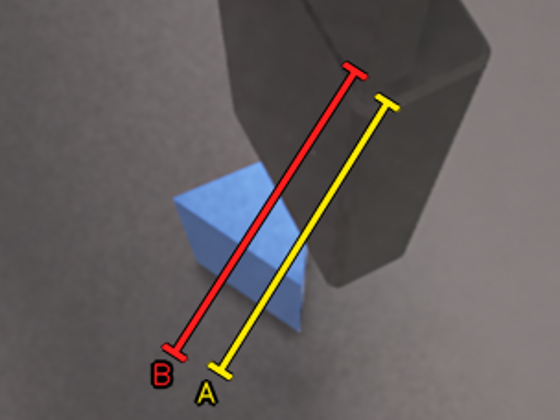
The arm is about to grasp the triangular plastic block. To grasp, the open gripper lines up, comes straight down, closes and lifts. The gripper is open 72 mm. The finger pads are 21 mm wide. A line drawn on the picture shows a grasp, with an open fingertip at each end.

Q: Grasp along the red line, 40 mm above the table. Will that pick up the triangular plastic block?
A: Yes.
